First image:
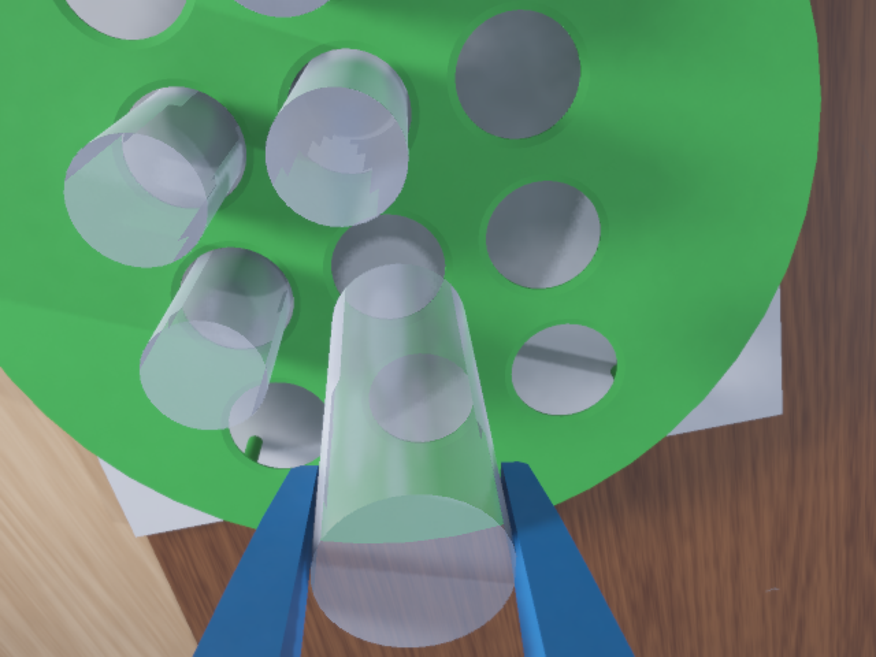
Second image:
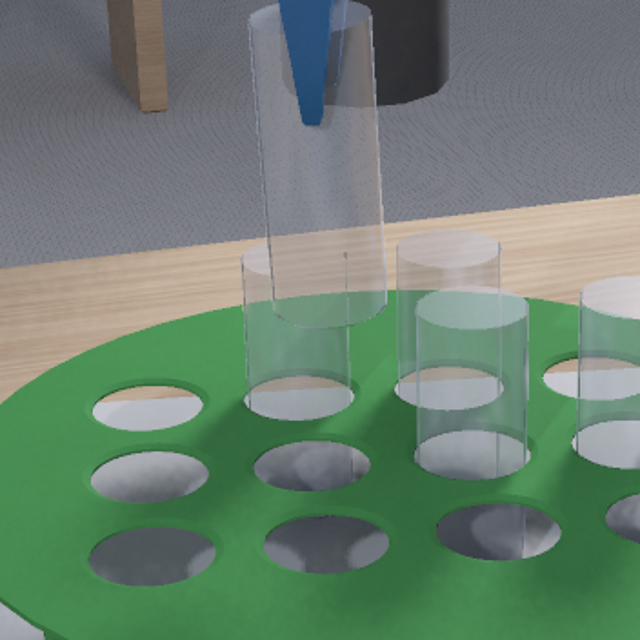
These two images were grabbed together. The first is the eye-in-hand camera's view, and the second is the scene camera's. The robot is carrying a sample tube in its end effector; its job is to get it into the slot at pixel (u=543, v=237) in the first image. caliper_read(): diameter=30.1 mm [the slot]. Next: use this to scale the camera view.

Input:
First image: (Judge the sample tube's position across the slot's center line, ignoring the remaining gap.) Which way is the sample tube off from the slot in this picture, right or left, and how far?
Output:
Left, 37 mm

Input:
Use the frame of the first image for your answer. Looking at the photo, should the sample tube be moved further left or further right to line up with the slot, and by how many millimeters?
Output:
Further right, 37 mm

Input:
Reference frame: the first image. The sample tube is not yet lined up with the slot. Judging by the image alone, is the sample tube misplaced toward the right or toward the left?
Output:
Toward the left

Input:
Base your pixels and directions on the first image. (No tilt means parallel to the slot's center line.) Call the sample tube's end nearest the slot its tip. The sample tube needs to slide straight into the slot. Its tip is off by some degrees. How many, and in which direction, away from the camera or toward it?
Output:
2 degrees, toward the camera.

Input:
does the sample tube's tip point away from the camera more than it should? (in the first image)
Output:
no
